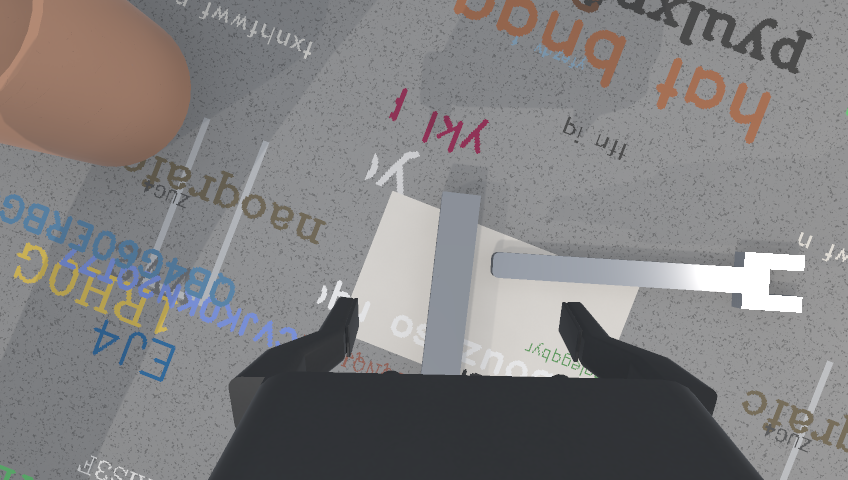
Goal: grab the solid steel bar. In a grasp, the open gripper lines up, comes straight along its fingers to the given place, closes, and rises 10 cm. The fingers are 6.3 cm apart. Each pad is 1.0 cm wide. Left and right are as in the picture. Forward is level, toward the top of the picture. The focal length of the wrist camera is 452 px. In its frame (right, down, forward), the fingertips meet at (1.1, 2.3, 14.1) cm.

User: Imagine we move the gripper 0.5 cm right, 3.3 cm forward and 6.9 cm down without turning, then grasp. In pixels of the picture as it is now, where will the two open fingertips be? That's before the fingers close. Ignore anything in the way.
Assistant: (393, 216) and (528, 219)

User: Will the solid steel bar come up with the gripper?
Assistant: No.
